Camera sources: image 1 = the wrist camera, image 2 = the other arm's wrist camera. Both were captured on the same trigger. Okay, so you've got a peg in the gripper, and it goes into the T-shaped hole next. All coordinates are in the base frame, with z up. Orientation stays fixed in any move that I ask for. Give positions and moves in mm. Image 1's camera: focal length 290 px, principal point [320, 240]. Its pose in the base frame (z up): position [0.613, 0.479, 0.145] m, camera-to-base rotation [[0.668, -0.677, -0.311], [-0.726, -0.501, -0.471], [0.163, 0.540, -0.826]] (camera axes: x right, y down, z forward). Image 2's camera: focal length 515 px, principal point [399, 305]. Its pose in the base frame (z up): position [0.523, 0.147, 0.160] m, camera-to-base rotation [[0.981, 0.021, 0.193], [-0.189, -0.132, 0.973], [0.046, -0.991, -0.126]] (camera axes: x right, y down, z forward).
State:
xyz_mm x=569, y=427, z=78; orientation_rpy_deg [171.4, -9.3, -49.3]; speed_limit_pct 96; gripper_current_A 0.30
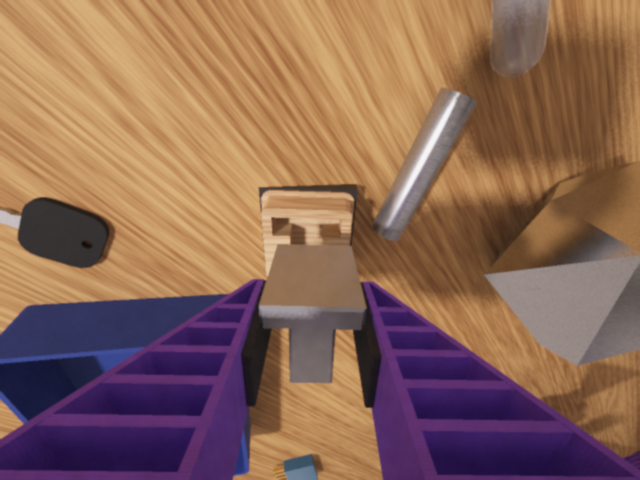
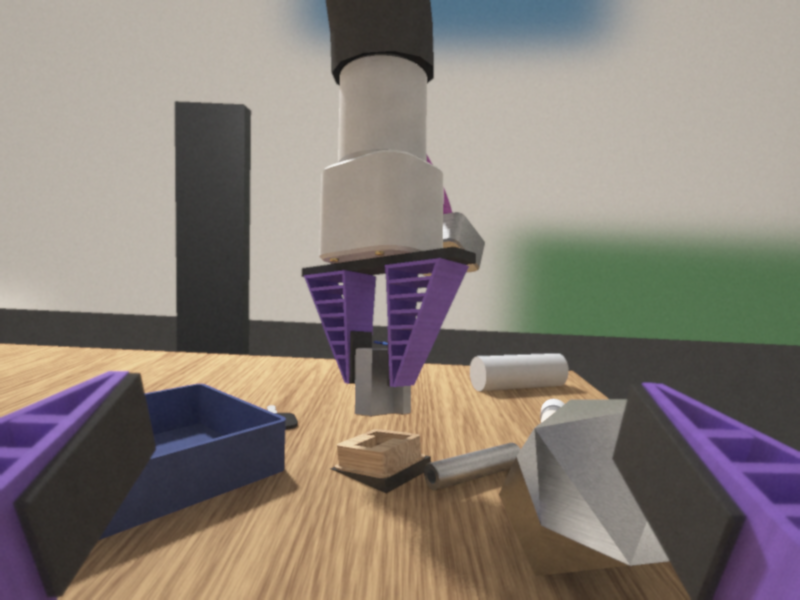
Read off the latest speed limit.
96%
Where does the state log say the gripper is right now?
x=569, y=427, z=78
